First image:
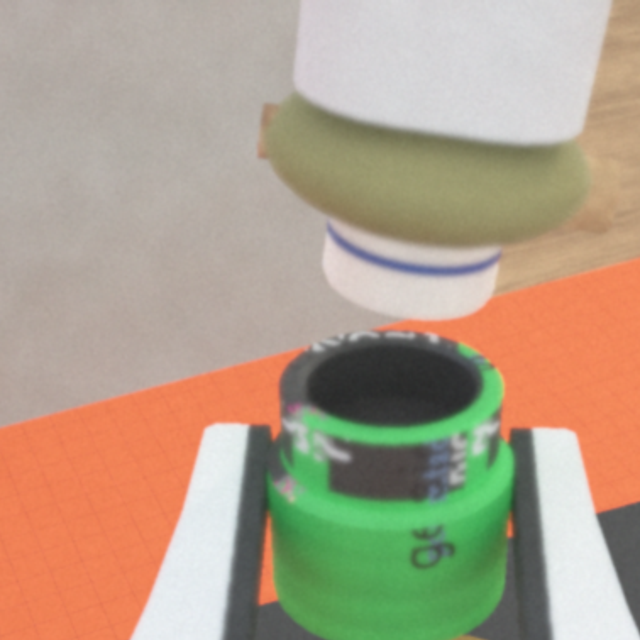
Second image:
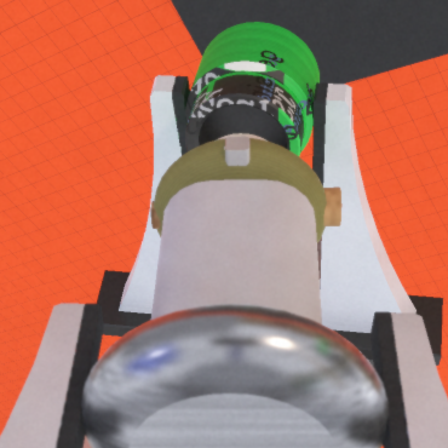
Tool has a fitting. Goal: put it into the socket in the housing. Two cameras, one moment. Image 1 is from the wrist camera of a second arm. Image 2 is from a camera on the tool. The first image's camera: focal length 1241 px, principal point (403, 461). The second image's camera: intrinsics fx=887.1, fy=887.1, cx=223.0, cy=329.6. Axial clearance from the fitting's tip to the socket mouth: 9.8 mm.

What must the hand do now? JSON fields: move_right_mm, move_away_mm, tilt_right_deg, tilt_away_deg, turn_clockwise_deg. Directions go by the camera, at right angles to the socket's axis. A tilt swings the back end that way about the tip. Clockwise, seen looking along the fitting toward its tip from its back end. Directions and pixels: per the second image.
{"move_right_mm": -1.0, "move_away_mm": 2.0, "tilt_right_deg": -7, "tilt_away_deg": 2, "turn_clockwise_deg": 0}
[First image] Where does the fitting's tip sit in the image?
(407, 282)
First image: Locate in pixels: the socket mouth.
(391, 379)
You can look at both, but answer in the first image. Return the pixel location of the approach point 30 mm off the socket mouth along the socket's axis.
(395, 74)
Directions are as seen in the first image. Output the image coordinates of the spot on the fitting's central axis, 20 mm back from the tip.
(441, 74)
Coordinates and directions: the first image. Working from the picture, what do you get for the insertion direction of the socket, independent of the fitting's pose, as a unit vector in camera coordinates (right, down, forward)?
[-0.02, 0.84, 0.55]
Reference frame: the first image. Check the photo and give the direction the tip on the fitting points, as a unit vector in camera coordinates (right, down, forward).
[-0.15, 0.83, 0.54]
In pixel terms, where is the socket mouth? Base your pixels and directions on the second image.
(242, 146)
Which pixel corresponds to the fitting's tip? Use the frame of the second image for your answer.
(241, 169)
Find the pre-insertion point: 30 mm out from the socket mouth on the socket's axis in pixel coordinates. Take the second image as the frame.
(215, 249)
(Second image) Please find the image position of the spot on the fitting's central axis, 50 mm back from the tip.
(235, 377)
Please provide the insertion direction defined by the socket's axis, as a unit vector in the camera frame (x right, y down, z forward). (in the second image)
[0.16, -0.72, 0.68]
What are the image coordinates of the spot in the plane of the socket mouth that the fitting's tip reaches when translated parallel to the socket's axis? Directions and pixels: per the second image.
(249, 139)
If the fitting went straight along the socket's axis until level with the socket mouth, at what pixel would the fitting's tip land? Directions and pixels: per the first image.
(405, 371)
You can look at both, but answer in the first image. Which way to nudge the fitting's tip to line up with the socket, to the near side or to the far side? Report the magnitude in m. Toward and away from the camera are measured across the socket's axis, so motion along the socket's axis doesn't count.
near side, 0.0017 m
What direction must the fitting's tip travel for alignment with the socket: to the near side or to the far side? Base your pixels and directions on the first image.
near side
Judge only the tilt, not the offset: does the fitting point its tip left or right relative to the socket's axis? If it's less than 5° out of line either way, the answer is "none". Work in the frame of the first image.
left
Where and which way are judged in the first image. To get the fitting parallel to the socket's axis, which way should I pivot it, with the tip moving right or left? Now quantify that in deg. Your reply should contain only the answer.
right, 8°
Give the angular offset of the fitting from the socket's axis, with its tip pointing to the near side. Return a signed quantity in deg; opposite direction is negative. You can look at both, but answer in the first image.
0
